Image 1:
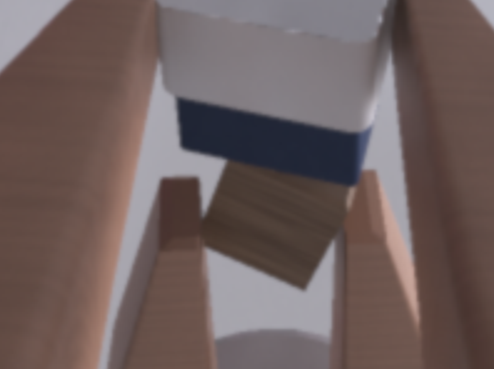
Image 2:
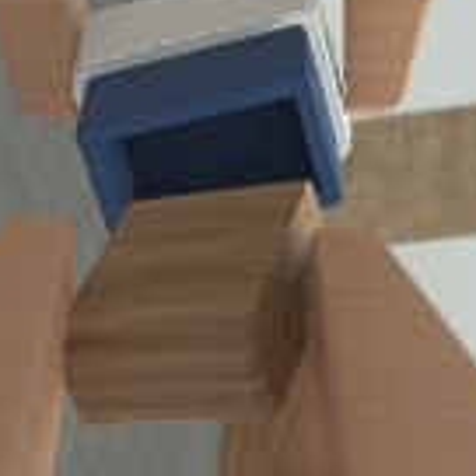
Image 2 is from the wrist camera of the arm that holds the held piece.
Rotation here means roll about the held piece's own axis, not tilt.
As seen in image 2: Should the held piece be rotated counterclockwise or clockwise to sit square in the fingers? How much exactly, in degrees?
clockwise, 20°

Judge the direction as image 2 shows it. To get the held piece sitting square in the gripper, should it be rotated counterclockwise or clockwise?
clockwise

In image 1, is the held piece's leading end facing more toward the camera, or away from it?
toward

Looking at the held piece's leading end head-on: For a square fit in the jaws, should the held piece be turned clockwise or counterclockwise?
counterclockwise
